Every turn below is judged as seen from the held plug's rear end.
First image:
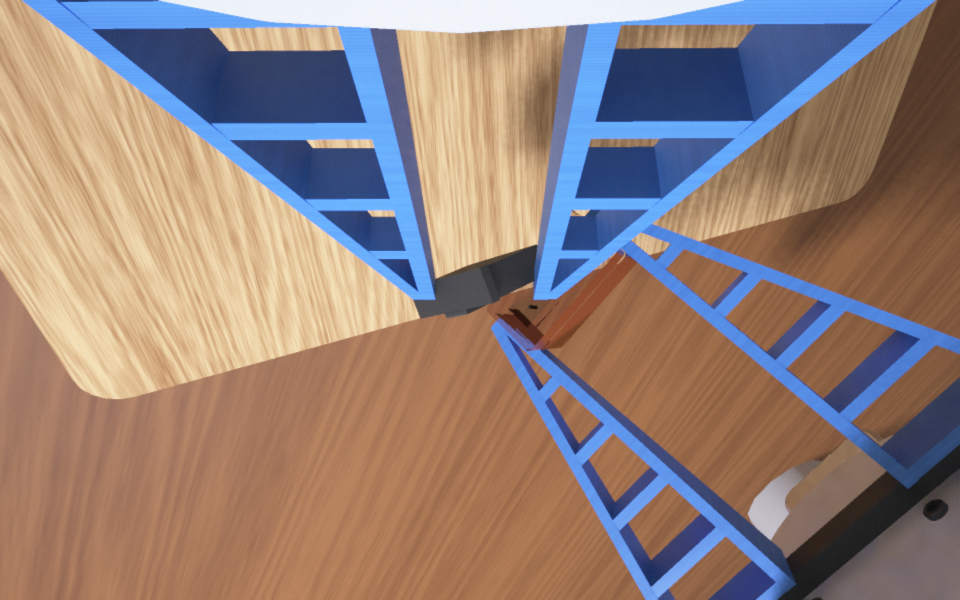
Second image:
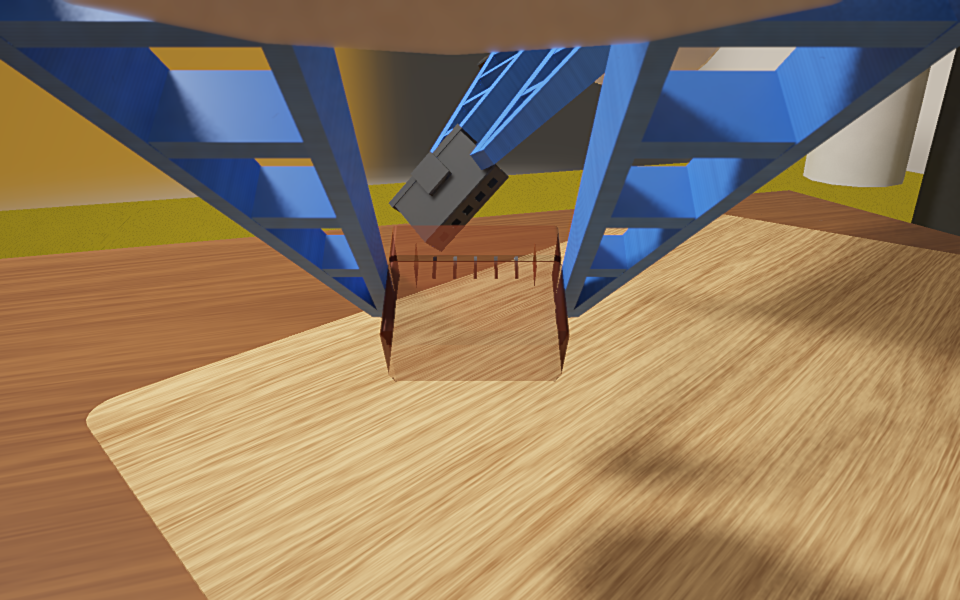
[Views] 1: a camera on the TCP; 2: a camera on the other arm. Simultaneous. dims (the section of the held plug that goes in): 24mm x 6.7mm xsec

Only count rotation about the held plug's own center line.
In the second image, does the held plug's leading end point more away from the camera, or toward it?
toward

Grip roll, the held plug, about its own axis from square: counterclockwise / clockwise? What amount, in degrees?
29 degrees counterclockwise

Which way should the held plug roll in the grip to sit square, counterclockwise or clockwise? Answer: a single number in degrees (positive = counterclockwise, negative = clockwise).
-29

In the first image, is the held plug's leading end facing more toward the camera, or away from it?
away
